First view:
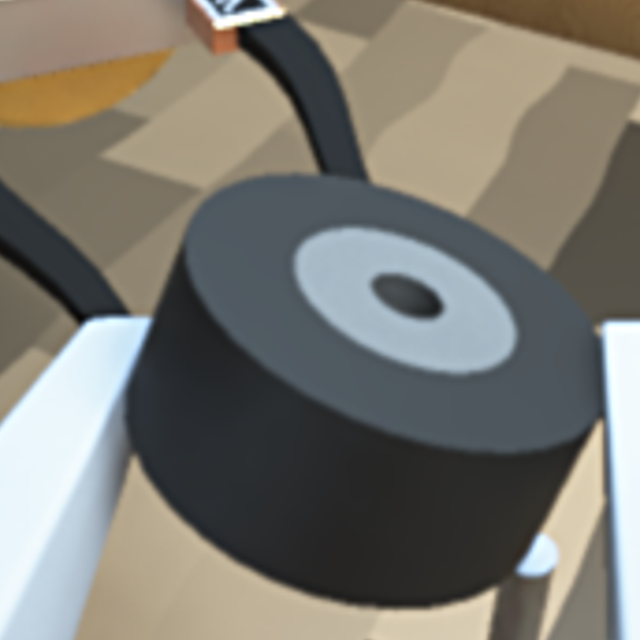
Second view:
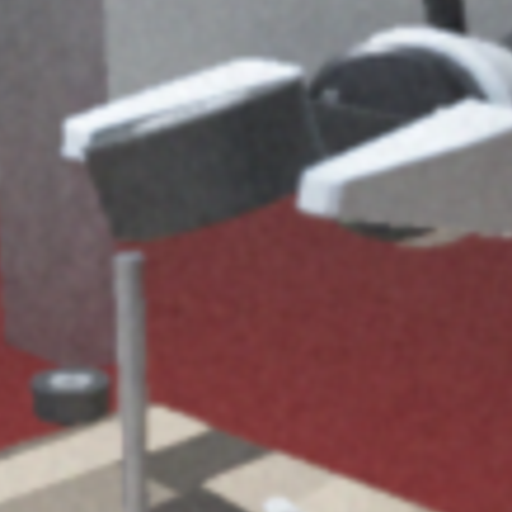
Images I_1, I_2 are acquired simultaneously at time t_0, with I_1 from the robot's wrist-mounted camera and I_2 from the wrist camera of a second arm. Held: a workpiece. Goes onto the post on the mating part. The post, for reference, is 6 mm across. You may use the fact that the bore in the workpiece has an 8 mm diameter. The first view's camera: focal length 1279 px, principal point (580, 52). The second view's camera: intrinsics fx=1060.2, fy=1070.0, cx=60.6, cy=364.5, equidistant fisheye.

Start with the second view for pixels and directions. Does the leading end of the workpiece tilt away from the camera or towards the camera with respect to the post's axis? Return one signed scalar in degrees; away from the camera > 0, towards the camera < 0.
-1

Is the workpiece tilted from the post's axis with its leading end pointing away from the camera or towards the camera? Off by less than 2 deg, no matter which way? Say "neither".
neither

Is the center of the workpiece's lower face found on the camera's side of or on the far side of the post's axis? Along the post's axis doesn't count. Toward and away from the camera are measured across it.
camera's side

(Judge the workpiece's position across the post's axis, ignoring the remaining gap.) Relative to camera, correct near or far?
Far

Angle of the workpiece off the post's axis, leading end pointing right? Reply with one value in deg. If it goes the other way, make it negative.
17

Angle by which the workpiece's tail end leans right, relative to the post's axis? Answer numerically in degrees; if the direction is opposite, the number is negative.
-17

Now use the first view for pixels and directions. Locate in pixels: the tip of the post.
(530, 553)

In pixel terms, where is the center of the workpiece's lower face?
(340, 445)

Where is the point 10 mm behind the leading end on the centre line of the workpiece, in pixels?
(375, 368)

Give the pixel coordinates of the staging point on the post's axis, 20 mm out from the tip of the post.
(556, 414)

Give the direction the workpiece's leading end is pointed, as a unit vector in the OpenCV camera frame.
[-0.41, 0.87, 0.27]

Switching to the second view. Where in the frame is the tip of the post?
(128, 256)

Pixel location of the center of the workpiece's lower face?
(221, 202)

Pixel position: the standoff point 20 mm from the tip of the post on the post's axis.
(125, 161)

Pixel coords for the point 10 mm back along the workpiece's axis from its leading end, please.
(204, 154)

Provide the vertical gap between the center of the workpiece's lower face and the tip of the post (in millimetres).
13.0

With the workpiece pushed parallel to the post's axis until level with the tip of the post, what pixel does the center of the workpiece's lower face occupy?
(221, 267)

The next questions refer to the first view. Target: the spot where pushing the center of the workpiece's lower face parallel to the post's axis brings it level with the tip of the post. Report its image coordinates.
(330, 535)

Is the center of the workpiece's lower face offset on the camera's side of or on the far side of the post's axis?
camera's side
